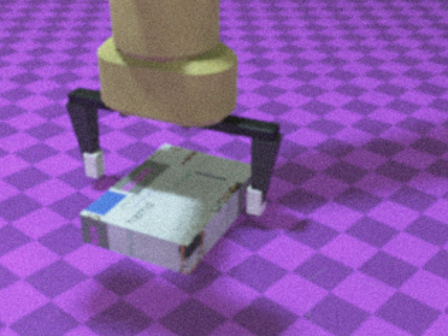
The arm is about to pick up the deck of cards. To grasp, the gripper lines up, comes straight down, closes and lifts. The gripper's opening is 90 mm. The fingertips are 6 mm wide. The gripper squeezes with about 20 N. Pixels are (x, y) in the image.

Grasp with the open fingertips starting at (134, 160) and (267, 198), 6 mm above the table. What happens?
It's held firmly, and lifts cleanly.
